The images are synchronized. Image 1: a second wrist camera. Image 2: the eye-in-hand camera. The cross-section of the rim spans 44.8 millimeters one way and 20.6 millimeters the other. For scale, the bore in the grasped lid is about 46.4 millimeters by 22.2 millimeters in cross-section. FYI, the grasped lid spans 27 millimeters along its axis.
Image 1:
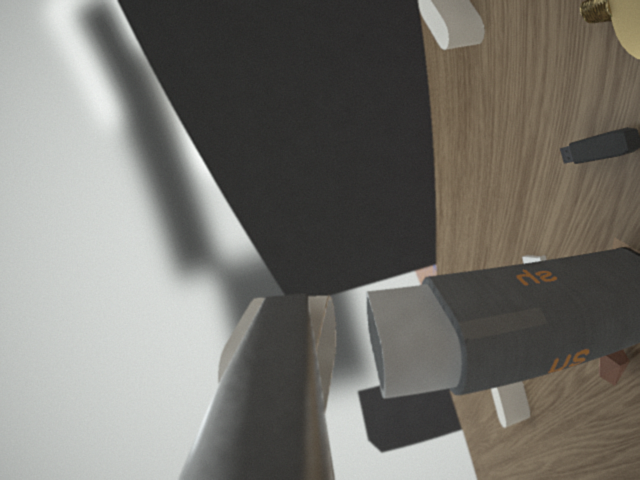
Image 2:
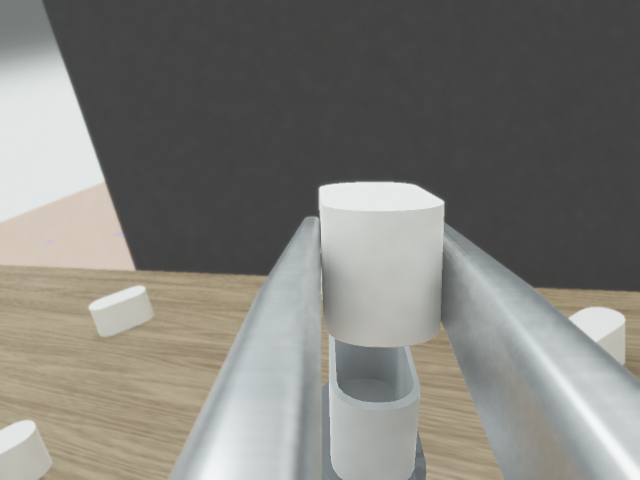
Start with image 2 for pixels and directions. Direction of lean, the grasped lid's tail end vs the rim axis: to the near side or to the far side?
far side
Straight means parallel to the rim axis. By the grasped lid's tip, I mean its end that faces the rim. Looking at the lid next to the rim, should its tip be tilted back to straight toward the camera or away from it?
Its tip should be tilted back away from the camera.
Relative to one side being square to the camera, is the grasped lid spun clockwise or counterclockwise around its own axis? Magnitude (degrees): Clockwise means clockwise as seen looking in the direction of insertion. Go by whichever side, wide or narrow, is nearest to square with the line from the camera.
6.9° counterclockwise
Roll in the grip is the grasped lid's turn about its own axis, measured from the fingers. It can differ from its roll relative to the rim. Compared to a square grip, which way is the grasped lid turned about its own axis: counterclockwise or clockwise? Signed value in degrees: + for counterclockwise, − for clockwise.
1.2
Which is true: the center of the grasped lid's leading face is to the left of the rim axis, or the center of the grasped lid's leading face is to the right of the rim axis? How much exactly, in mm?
0.5 mm right
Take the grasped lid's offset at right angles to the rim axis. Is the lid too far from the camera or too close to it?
Too close to the camera, by 4.0 mm.
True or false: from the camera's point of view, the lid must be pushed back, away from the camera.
True
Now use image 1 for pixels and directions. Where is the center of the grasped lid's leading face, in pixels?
(327, 352)
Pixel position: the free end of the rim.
(374, 340)
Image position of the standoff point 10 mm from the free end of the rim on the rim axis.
(344, 343)
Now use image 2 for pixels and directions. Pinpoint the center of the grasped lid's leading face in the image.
(374, 306)
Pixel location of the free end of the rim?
(370, 354)
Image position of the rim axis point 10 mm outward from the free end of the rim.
(372, 319)
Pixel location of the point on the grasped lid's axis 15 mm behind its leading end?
(374, 245)
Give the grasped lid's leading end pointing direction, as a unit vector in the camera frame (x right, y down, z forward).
[0.02, 0.98, 0.21]
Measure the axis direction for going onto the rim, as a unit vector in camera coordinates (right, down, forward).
[0.00, 0.94, 0.35]
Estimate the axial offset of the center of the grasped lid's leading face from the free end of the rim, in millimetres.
15.7
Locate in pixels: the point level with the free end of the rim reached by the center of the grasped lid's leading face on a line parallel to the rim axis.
(372, 362)
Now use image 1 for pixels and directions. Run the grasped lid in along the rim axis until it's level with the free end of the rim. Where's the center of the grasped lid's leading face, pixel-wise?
(376, 347)
